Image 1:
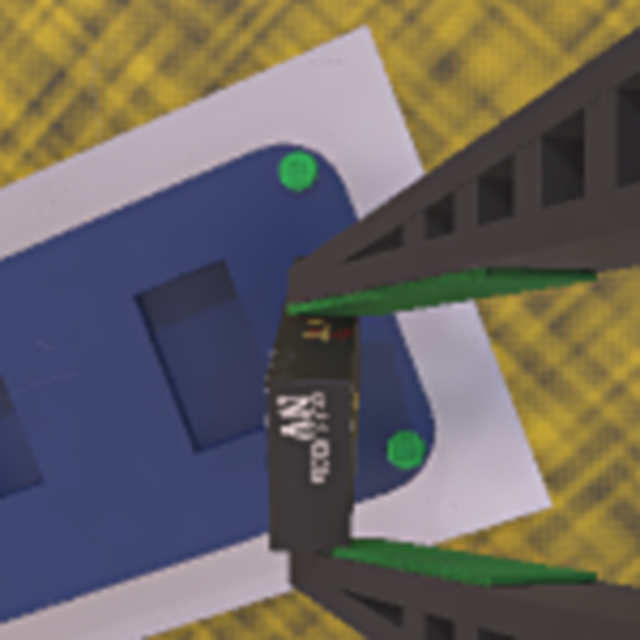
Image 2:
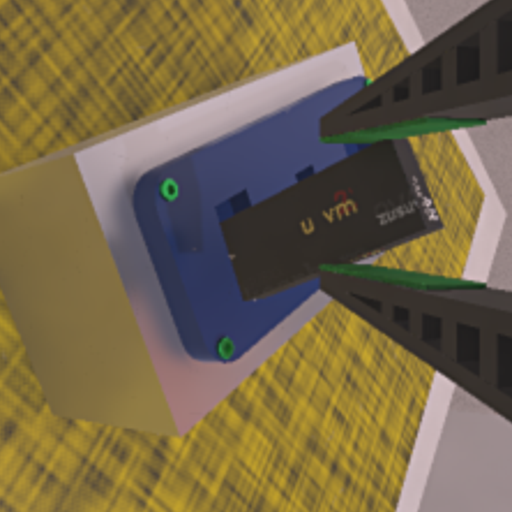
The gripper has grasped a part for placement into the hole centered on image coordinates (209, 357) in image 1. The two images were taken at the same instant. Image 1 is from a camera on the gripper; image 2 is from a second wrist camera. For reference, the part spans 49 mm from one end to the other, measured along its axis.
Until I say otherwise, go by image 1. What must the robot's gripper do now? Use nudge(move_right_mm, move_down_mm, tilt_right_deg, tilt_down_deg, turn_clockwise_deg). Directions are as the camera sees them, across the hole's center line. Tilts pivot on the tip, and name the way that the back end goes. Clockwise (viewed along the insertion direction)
nudge(-17.5, 5.8, 2, -15, -21)
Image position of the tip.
[328, 325]
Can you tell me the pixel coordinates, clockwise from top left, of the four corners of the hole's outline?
[132, 295], [224, 258], [287, 421], [195, 454]
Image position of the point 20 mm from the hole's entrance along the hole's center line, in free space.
[196, 368]
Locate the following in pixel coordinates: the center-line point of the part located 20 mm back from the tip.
[321, 375]
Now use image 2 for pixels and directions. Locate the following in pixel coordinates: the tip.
[241, 260]
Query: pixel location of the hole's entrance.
[245, 241]
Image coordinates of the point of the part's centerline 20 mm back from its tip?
[305, 232]
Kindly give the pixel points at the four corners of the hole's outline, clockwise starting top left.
[214, 206], [246, 188], [275, 274], [245, 296]
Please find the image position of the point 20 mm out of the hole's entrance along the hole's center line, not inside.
[304, 234]
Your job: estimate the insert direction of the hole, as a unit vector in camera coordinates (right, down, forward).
[-0.68, 0.13, 0.72]
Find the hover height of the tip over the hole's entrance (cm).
1.29
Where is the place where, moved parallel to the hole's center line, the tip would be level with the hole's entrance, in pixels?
[204, 264]
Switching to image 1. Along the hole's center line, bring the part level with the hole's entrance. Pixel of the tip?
[328, 321]
